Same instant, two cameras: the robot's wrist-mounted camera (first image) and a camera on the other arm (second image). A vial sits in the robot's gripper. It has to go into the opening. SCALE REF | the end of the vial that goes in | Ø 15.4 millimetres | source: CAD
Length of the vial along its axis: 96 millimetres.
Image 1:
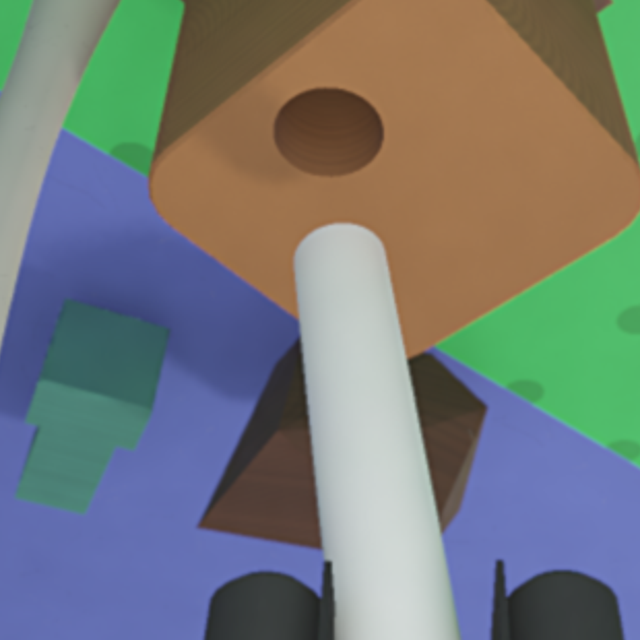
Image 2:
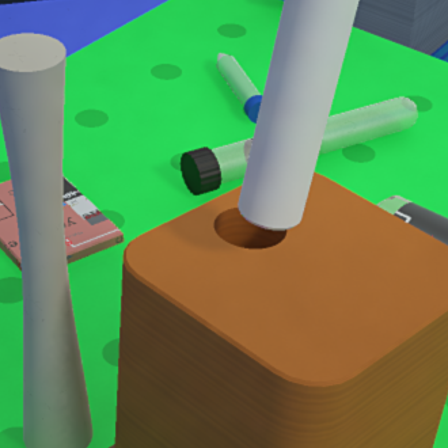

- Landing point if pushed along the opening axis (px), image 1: (340, 201)
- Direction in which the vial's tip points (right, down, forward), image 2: [-0.22, 0.82, 0.53]
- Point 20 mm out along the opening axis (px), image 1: (326, 210)
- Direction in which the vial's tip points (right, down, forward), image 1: [-0.14, -0.65, 0.75]

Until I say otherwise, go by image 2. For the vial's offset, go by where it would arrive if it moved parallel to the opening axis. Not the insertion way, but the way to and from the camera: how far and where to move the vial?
14.6 mm farther from the camera

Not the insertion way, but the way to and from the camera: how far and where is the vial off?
14.6 mm too close to the camera
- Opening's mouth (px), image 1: (328, 133)

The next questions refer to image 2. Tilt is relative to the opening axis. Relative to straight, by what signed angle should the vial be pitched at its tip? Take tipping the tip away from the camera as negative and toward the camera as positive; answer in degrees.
-5°
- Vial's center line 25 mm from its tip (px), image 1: (354, 359)

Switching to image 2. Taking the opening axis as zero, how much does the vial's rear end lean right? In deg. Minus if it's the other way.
5

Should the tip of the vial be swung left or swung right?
It should be swung right.
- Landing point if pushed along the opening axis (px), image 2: (262, 262)
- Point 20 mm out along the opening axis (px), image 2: (258, 160)
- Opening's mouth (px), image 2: (250, 227)
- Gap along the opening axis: 14.3 mm
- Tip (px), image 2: (268, 214)
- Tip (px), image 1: (339, 256)

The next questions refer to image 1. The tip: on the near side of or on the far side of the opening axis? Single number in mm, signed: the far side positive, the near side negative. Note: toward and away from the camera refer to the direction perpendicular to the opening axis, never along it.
15.0

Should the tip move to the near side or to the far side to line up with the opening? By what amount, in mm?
15.0 mm to the near side

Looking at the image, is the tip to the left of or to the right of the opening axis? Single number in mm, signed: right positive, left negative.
2.3
